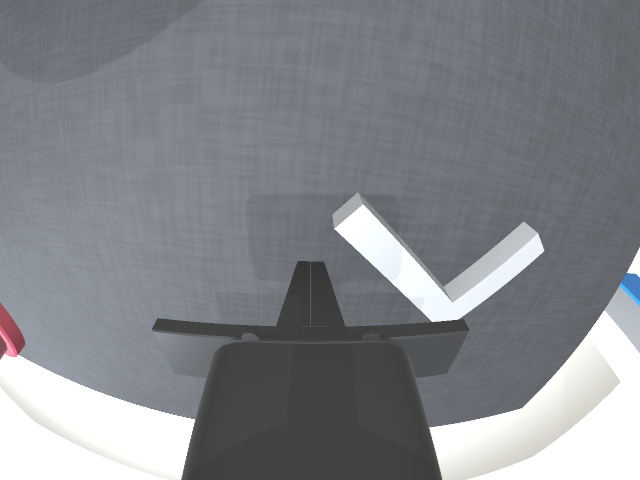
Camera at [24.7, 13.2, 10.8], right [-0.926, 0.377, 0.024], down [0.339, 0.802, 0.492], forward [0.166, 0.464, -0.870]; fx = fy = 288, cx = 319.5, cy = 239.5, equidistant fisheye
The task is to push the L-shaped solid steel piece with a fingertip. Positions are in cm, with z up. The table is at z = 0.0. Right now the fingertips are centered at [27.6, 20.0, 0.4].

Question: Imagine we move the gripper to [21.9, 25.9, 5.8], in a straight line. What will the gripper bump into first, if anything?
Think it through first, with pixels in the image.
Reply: Path of the gripper's tip: [310, 269] to [486, 395]
Height above the table: 0.4 cm to 5.8 cm
Nothing is in the way.
Answer: Nothing

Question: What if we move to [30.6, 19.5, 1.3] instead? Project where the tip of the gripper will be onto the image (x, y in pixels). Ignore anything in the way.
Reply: [244, 293]
